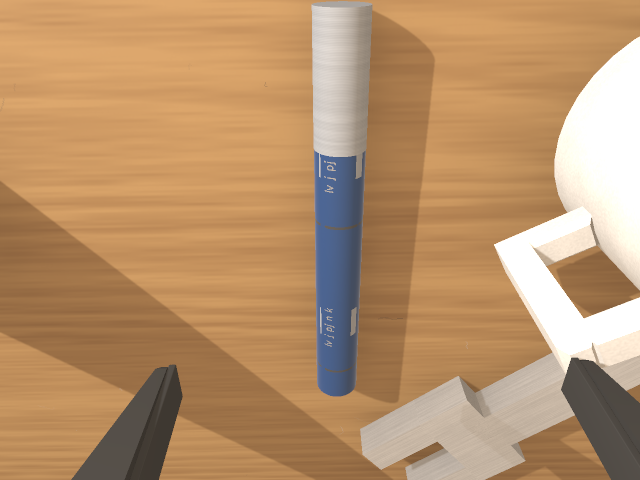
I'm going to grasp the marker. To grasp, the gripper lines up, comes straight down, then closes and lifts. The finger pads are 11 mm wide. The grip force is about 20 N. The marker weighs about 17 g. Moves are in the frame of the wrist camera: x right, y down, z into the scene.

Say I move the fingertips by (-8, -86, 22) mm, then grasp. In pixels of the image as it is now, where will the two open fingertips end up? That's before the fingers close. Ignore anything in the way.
(174, 51) and (499, 46)

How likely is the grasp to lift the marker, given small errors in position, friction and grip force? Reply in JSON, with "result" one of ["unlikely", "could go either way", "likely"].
{"result": "likely"}
